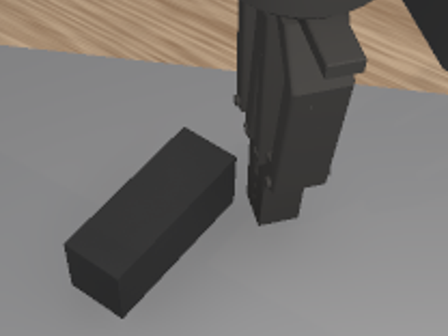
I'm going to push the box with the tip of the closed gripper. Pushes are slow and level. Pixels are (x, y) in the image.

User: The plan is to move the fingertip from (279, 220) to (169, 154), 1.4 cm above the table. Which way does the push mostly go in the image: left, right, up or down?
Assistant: left

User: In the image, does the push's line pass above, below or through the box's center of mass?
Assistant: Above it

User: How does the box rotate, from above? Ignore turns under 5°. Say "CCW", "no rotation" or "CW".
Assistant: CCW
